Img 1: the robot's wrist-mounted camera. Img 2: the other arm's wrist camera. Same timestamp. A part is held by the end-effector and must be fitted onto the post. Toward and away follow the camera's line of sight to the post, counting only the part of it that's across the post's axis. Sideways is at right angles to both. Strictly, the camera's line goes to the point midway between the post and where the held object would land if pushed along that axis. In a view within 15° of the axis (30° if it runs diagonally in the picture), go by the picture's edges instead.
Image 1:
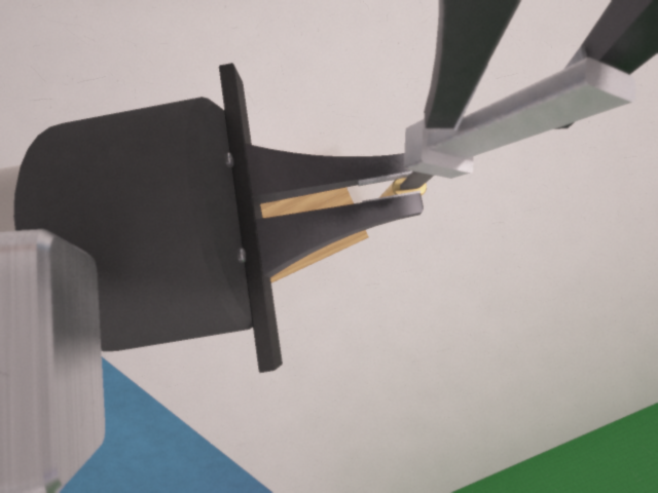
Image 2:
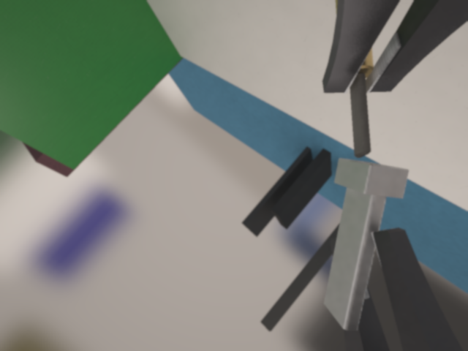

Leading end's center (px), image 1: (429, 153)
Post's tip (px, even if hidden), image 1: (439, 158)
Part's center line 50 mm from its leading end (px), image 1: (606, 82)
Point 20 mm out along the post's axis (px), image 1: (472, 127)
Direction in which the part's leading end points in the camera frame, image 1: [-0.42, 0.05, 0.91]
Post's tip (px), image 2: (362, 155)
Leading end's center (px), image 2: (371, 163)
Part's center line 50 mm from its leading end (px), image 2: (340, 312)
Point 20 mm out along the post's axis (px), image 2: (367, 218)
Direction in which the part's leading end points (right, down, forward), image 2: [0.14, -0.98, -0.14]
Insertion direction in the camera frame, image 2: [-0.01, -0.99, 0.14]
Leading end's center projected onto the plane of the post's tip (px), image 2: (370, 152)
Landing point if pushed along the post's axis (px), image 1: (425, 158)
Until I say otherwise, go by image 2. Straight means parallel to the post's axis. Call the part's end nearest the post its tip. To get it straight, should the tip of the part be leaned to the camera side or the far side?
Lean it 11° to the far side.
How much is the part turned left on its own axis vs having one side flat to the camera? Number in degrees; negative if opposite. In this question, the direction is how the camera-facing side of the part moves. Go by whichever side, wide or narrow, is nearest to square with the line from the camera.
-35
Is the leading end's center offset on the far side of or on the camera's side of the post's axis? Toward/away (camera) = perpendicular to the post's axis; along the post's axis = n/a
Camera's side
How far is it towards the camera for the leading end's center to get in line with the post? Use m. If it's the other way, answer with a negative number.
-0.0042
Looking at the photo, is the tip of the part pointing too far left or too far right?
It's pointing too far right.
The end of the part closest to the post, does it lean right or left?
It leans right.
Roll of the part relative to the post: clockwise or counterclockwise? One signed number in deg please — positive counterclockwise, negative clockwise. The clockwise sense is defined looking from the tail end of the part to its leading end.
-11
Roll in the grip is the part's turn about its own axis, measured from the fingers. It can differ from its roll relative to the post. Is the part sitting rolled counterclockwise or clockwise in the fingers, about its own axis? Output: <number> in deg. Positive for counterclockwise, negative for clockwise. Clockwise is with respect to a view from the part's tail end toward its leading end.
-4
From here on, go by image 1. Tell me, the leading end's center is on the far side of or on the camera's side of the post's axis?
Camera's side
